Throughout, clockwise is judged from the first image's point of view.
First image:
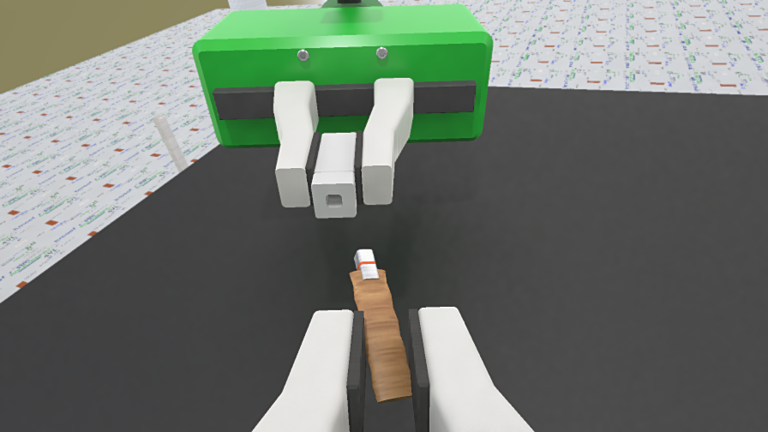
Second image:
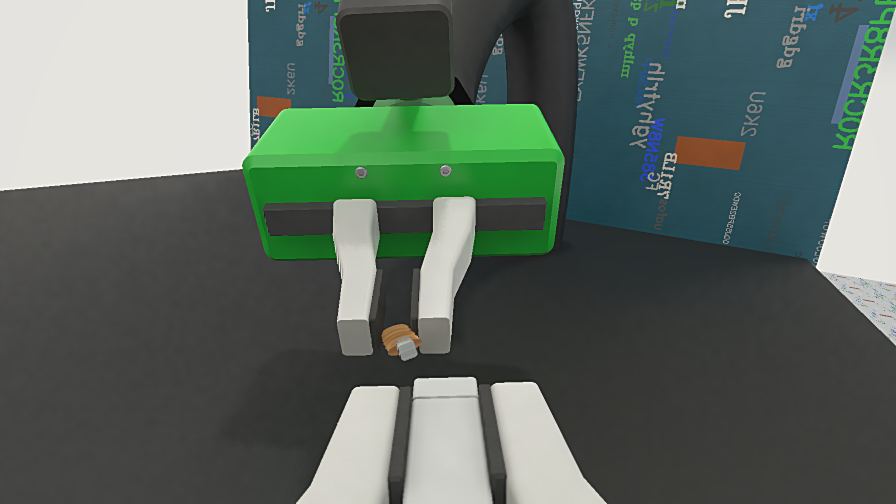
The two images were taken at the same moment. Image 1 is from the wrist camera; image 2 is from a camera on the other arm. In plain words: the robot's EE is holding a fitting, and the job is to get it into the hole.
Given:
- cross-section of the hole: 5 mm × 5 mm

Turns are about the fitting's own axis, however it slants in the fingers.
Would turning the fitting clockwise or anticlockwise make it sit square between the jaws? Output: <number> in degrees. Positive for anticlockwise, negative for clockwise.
+17.1
